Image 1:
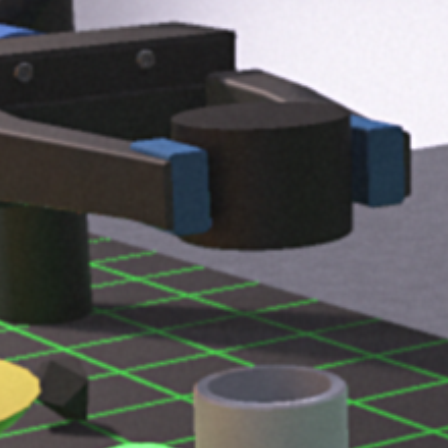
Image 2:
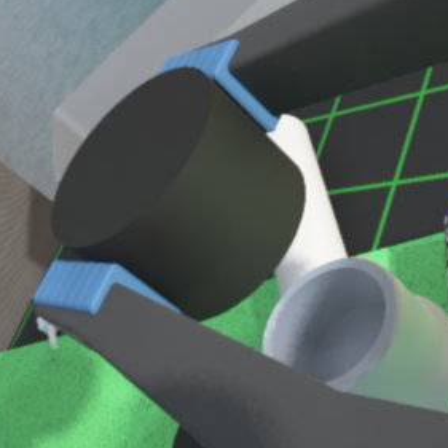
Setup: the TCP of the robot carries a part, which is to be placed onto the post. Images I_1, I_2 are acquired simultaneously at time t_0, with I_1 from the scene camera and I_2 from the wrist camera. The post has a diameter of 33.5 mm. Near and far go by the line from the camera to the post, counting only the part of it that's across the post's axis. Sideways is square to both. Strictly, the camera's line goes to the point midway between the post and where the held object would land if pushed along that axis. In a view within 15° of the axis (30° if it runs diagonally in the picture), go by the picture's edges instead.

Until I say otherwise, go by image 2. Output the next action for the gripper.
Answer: It's lined up and straight, so guide it straight on.
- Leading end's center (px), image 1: (264, 232)
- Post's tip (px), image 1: (269, 384)
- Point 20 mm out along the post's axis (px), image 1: (266, 296)
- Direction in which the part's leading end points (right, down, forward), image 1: [0.06, 0.97, 0.22]
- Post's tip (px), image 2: (325, 324)
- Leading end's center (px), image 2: (221, 235)
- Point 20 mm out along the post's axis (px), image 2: (267, 274)
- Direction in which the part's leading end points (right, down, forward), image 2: [0.69, 0.55, 0.47]
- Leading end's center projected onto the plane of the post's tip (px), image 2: (326, 324)
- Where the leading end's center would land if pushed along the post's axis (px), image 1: (269, 384)
